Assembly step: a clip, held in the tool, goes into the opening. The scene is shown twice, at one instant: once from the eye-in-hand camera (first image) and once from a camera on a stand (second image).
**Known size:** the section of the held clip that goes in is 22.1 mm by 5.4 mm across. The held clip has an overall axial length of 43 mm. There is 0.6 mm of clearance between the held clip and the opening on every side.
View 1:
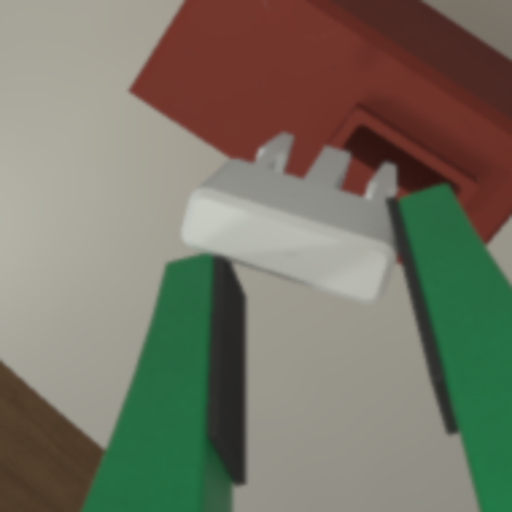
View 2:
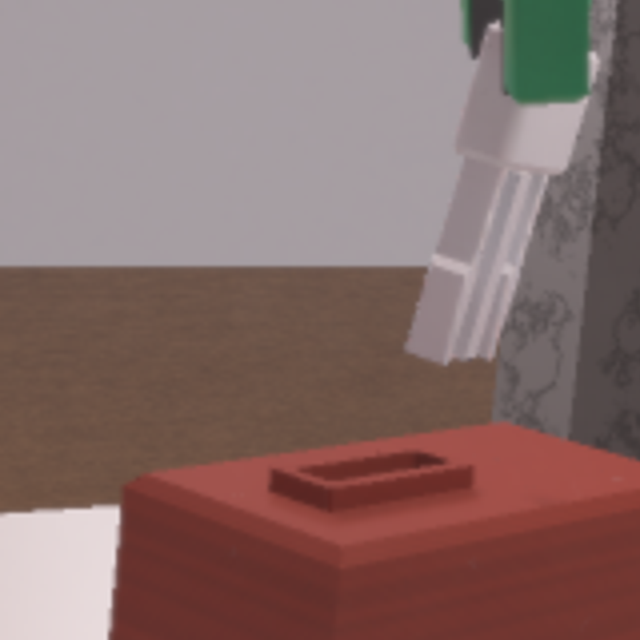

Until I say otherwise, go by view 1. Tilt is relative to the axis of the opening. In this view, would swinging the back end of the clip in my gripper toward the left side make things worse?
Yes

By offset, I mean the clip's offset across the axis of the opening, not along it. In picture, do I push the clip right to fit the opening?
Yes

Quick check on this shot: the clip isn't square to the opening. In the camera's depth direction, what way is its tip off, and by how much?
Away from the camera, 10.3°

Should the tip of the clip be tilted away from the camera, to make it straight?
No

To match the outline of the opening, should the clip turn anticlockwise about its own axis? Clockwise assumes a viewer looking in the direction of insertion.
no

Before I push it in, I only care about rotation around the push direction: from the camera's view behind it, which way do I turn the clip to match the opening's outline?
Clockwise

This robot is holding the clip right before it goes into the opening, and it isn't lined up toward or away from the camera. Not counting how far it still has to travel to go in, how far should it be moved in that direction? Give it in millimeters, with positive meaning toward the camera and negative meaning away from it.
-5.8 mm

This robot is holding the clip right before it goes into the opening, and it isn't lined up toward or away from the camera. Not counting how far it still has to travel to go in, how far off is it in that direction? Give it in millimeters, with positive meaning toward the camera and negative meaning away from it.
+5.8 mm

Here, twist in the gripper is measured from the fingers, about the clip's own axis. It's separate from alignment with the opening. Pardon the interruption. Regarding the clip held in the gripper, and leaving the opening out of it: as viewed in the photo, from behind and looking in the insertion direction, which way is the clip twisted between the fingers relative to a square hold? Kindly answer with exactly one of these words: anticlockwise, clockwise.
clockwise

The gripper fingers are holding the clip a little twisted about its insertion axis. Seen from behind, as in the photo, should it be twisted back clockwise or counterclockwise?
Counterclockwise
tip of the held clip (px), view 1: (334, 164)
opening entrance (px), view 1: (402, 169)
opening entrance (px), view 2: (375, 465)
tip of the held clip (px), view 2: (449, 354)
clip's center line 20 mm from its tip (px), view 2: (495, 206)
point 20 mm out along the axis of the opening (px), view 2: (391, 307)
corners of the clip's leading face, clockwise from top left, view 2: (404, 350), (456, 345), (493, 359), (443, 364)
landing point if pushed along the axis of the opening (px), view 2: (439, 453)
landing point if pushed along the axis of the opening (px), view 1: (340, 133)
